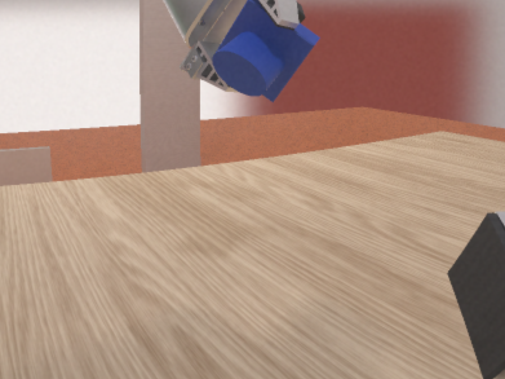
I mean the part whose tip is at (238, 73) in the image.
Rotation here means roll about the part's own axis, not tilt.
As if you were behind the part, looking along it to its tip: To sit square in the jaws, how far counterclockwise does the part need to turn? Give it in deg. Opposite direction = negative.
4
